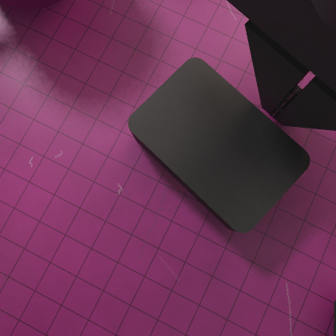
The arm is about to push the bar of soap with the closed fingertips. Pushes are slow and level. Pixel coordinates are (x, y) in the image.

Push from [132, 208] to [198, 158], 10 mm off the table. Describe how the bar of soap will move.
It slides along with almost no turn.
